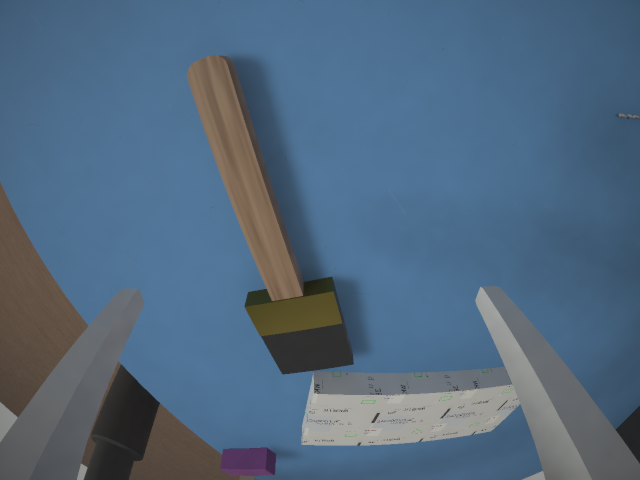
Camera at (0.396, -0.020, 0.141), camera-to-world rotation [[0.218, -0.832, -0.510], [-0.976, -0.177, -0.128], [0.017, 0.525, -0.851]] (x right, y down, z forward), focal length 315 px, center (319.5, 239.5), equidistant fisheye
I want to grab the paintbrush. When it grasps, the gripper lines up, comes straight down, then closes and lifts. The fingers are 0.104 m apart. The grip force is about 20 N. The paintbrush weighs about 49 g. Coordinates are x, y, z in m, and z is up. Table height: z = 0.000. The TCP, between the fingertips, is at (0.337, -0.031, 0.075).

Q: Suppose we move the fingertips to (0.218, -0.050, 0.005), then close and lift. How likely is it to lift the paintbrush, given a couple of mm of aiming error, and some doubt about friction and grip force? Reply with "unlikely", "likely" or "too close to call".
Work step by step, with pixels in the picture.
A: Open fingertips: (231, 355) and (377, 355)
Their height above the table: 0.005 m
Way in: clear.
The fingers overlap it by 0.007 m from their tips.
Width at the pads: 0.052 m
Once gripped, the pads press on it about 5° from head-on.
Weight: about 49 g
Center of mass: (285, 286), 0.071 m horizontally from the middle of where it's gripped
The pads can hold that.
Answer: likely
